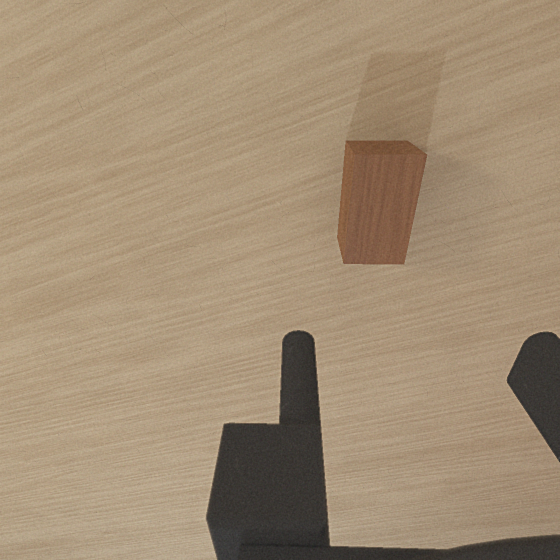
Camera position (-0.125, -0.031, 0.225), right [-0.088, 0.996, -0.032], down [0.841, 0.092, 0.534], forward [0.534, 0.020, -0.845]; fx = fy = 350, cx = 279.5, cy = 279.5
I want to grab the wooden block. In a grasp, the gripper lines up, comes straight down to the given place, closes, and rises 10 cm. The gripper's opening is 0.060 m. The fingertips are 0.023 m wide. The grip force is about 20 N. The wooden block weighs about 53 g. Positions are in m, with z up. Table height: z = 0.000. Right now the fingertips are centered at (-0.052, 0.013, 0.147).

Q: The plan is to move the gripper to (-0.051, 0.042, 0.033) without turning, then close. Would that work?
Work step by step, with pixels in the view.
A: Open fingertips: (353, 223) and (457, 222)
Their height above the table: 0.033 m
Way in: a finger hits the wooden block at (349, 207).
Answer: No

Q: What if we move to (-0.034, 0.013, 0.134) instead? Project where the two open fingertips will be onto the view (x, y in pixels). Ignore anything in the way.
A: (305, 370) and (473, 371)

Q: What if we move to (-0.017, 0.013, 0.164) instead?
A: (301, 479) and (495, 483)

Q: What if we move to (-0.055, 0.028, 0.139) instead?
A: (361, 338) and (554, 339)

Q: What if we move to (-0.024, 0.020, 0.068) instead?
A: (312, 291) and (425, 291)

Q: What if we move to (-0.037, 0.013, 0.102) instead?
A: (304, 309) and (443, 309)

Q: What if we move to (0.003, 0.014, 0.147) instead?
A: (295, 460) and (451, 463)

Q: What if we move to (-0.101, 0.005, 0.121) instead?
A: (304, 171) and (514, 168)

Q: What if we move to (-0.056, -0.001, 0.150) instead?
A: (269, 351) and (480, 353)
